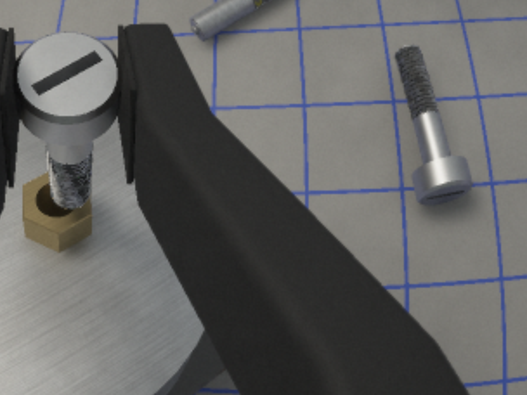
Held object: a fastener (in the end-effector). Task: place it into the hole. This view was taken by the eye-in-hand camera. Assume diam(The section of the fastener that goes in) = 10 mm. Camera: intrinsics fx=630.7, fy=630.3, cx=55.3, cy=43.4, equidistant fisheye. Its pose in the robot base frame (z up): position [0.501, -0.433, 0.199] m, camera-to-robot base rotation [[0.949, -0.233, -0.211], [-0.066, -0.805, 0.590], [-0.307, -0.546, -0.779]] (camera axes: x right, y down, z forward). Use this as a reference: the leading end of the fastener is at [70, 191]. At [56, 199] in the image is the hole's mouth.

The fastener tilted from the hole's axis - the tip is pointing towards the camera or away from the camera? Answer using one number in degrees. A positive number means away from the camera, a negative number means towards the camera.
+10
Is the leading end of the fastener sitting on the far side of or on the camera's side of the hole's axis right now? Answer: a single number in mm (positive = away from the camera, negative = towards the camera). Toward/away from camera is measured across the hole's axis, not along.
-2.1
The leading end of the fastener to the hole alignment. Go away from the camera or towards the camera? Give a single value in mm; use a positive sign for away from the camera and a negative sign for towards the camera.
+2.1
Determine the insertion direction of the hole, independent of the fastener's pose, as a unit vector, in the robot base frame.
[-0.28, -0.16, -0.95]
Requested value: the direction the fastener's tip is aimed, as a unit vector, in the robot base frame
[-0.28, 0.01, -0.96]
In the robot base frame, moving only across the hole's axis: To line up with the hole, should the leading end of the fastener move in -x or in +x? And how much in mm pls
3.4 mm -x
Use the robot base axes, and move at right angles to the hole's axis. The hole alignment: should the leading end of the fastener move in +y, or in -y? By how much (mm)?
2.1 mm +y
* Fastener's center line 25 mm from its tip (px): [69, 145]
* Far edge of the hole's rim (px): [56, 181]
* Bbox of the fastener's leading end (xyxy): [50, 173, 90, 209]
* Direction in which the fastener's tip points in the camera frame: [0.03, 0.58, 0.81]
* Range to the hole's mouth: 16.1 cm
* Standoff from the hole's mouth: 6.9 mm
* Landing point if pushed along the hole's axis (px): [70, 205]
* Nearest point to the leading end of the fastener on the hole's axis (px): [55, 184]
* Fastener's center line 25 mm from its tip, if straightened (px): [68, 128]
